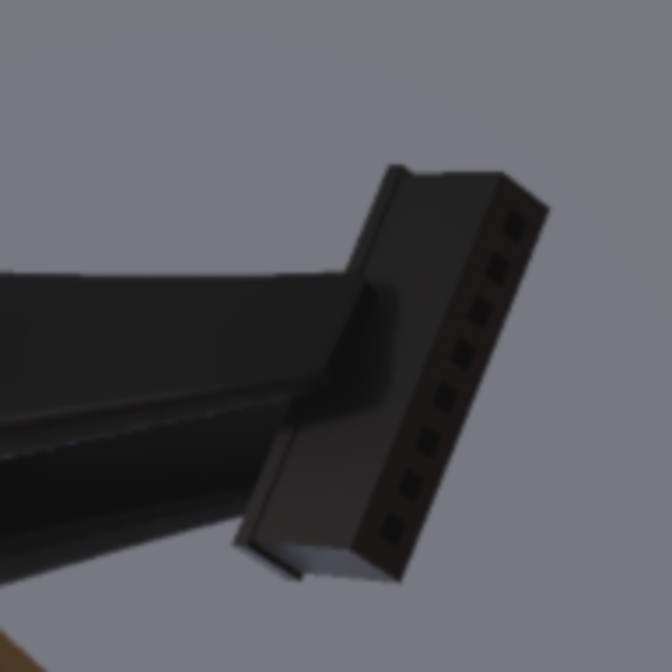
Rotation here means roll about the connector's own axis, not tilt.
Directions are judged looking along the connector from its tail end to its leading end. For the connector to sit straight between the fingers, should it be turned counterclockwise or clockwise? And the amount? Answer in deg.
Counterclockwise, 11°
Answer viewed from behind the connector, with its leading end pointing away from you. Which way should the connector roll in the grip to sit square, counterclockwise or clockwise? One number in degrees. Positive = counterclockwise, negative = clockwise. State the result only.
11
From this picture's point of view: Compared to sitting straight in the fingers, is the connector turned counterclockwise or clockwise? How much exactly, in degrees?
Counterclockwise, 11°
